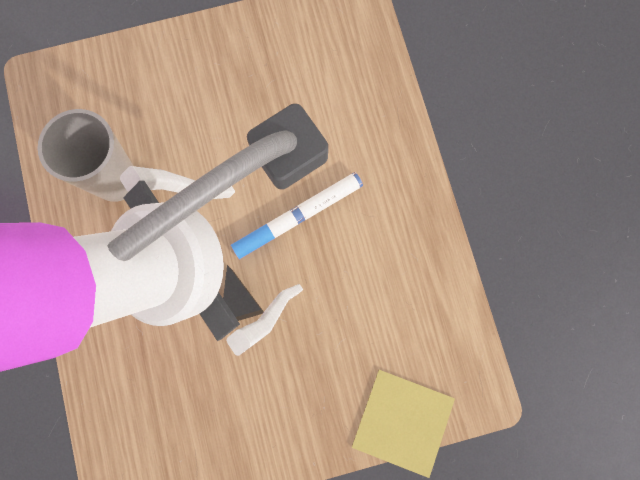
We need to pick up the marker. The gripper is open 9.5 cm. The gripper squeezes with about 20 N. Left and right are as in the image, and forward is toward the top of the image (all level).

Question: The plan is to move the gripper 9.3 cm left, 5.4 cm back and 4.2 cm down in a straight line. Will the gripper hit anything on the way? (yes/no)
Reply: no
